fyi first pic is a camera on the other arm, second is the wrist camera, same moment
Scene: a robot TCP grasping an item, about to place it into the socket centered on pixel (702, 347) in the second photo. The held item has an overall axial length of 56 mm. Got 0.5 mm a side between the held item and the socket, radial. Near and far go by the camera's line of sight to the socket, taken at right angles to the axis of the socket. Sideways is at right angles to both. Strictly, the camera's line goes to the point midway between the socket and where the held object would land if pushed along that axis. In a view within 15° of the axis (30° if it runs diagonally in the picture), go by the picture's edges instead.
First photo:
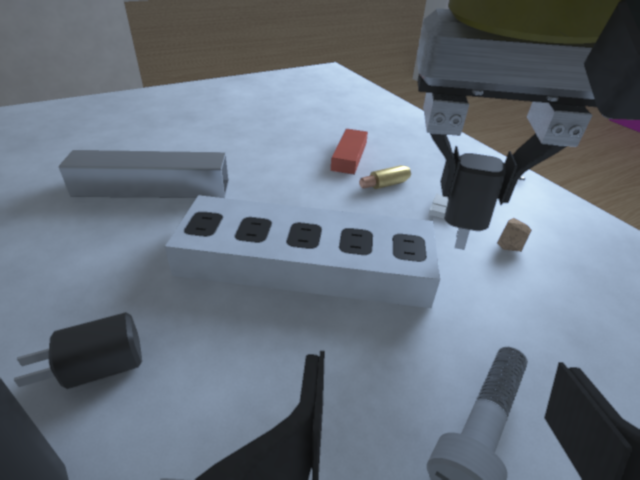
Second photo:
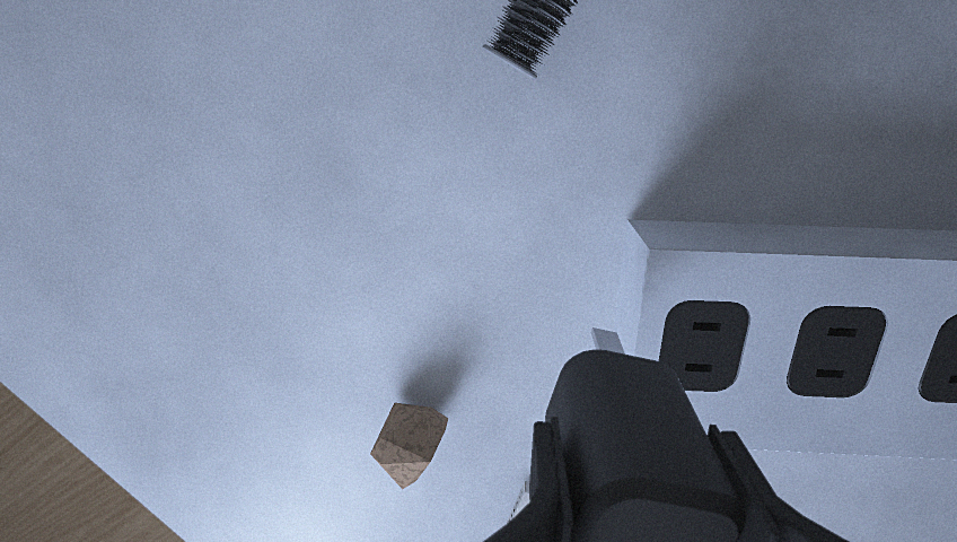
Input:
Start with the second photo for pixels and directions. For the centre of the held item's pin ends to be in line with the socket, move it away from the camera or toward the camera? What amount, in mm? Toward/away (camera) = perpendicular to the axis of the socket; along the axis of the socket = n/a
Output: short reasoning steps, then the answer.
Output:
The second photo: tip at [595, 352], socket at [702, 347]
The first photo: tip at [460, 243], socket at [409, 247]
Let g be the gap along the axis, d the offset away from the second photo's camera, and s the offset to the right in the second photo
s ≈ -25.2 mm
In the second photo it looks -11.6 mm out along the axis: 0.57 g + 0.81 d + 0.11 s = -11.6
In the first photo it looks 9.3 mm out along the axis: 0.78 g + 0.48 d - 0.4 s = 9.3
Solving: g = 10.1 mm, d = -18.0 mm
Final answer: Away, 18.0 mm

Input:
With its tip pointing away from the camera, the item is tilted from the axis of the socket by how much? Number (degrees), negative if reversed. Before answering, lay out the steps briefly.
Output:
If it were straight, the item would be seen about 31° from end-on
It's seen about 36° from end-on
Its rear end leans 36 - 31 = 5° away from the camera, so its tip points toward the camera
Final answer: -5

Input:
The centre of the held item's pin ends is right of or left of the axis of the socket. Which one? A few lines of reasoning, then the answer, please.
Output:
Tip at [595, 352], socket at [702, 347]
Gap along the axis ≈ 9.9 mm
Pushed straight in, it lands at [590, 333]
Its miss has a component of 95.2 px left
Scale that way ≈ 3.78 px/mm
Offset = 95.2 / 3.78 = 25.2 mm
Final answer: Left

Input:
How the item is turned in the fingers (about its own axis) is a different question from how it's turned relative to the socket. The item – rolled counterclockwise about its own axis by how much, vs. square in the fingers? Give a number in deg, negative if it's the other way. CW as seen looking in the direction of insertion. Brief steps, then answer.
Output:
Across its tip, its midline runs from [583, 349] to [607, 354]
Square in the fingers, that would run from [583, 351] to [607, 352]
So it's rolled about 12° clockwise
Final answer: -12

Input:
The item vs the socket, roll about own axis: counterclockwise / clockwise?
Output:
Clockwise
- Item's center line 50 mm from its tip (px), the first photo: [478, 172]
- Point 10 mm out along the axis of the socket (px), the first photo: [411, 235]
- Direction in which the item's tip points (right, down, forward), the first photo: [-0.02, 0.82, 0.57]
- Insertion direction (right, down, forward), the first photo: [-0.04, 0.77, 0.63]
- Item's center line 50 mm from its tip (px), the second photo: [645, 519]
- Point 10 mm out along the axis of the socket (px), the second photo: [715, 367]
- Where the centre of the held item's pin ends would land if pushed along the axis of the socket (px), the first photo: [456, 255]
